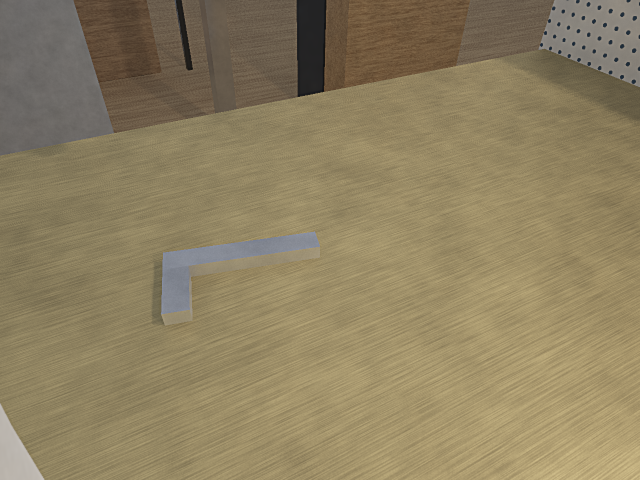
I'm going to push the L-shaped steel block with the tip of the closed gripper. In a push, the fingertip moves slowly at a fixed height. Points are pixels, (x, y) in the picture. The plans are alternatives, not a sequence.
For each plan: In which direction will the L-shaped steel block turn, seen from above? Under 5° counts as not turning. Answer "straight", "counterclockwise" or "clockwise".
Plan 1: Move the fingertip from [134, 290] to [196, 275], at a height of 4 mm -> straight
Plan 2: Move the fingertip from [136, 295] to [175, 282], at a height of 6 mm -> straight
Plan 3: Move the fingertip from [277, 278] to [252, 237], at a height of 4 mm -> counterclockwise
